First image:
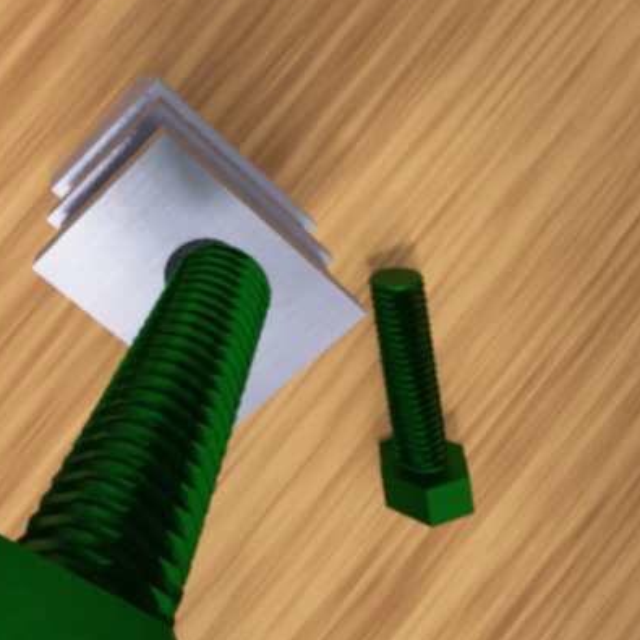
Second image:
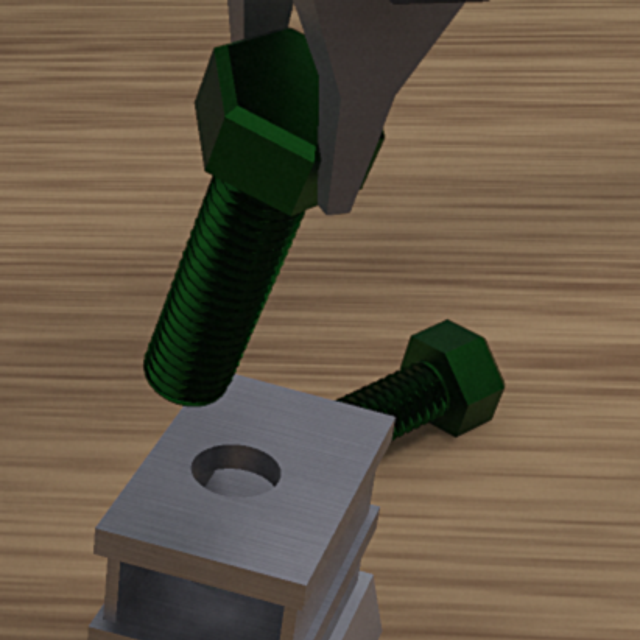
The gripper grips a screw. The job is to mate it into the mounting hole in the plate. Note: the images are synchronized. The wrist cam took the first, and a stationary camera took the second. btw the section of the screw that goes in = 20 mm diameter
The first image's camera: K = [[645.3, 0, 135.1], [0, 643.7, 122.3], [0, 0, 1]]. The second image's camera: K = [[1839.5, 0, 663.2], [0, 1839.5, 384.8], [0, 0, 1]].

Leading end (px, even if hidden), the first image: (223, 284)
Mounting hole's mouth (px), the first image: (204, 275)
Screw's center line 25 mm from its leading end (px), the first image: (189, 362)
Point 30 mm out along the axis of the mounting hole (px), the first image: (219, 348)
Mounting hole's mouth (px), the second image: (236, 470)
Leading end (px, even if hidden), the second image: (186, 373)
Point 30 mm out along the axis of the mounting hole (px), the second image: (248, 364)
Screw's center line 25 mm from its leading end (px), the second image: (214, 304)
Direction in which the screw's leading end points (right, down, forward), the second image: [-0.42, 0.59, 0.69]
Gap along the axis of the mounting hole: 30.0 mm
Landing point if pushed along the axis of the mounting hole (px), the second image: (175, 481)
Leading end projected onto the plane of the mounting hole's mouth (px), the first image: (207, 221)

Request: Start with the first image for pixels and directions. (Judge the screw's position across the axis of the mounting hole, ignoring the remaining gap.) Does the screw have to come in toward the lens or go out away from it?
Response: out

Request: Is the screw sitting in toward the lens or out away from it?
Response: in

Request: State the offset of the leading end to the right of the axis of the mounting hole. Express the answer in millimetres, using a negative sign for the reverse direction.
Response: 3.5

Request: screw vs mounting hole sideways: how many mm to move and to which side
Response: 3.5 mm, left

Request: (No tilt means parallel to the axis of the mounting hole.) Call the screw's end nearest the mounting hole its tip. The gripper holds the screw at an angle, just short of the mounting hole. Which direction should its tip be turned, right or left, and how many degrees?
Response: Left, 20 degrees

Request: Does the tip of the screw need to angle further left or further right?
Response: Further left

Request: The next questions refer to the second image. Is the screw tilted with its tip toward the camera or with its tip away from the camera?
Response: It's tilted 17° with its tip away from the camera.
